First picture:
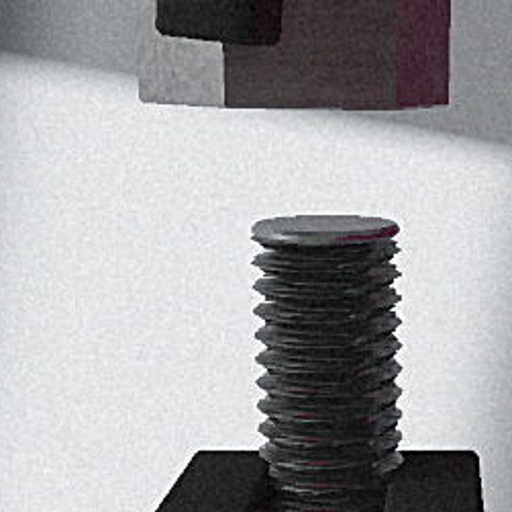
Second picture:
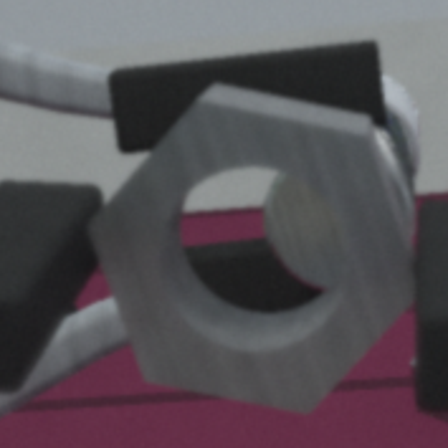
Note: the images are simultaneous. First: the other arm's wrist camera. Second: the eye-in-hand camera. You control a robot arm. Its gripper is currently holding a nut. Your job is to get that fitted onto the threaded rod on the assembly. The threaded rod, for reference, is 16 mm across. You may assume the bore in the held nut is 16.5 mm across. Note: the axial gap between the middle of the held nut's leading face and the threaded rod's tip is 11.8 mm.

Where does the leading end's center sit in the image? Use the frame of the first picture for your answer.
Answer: (297, 105)

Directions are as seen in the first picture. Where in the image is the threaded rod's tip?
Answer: (325, 222)

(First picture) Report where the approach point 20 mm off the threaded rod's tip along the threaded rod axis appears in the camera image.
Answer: (320, 15)

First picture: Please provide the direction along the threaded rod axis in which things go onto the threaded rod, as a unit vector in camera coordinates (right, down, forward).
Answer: [-0.01, 0.95, 0.32]

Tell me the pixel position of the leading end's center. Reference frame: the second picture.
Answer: (267, 230)

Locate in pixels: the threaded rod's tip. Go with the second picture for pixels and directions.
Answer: (339, 220)

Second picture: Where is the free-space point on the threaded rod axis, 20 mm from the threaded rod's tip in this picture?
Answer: (329, 259)

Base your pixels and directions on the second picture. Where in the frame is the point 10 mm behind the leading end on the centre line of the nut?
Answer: (258, 251)

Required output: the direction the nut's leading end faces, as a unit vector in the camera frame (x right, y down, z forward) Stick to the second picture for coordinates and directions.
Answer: [-0.03, -0.20, 0.98]

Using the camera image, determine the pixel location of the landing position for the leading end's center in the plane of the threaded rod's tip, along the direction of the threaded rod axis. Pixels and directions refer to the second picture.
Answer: (277, 209)

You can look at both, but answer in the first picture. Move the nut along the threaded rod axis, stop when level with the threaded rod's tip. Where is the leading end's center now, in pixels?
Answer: (301, 230)

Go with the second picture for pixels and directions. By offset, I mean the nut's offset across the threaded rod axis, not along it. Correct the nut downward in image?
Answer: Yes

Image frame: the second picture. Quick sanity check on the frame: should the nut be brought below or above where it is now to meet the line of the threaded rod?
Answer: Below

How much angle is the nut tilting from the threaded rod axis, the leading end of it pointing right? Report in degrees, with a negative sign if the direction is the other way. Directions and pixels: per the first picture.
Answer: -1
